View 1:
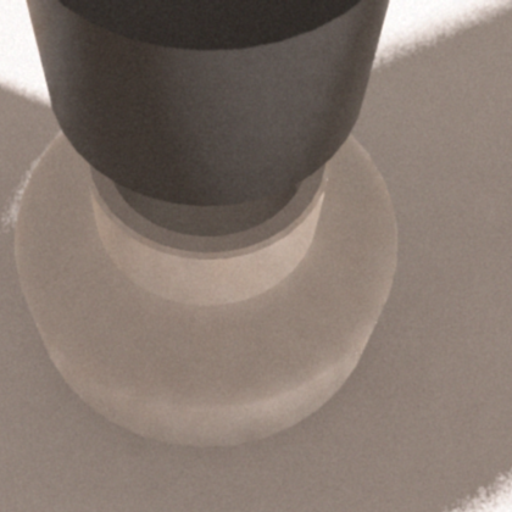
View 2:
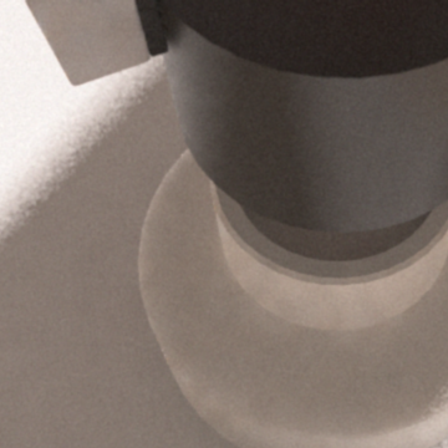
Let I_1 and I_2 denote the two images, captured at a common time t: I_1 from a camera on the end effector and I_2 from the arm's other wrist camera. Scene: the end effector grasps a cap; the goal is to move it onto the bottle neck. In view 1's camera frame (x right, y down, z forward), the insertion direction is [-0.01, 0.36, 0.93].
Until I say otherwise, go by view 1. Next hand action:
It's lined up and straight, so guide it straight on.
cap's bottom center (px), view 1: (206, 70)
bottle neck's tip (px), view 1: (207, 147)
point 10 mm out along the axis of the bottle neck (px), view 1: (208, 109)
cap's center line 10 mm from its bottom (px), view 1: (207, 20)
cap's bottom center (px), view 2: (340, 90)
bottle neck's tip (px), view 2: (337, 168)
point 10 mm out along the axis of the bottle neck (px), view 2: (337, 130)
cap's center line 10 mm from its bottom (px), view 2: (341, 40)
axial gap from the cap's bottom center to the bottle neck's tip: 19.1 mm
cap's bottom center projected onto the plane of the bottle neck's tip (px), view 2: (338, 167)
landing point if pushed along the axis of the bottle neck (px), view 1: (205, 147)
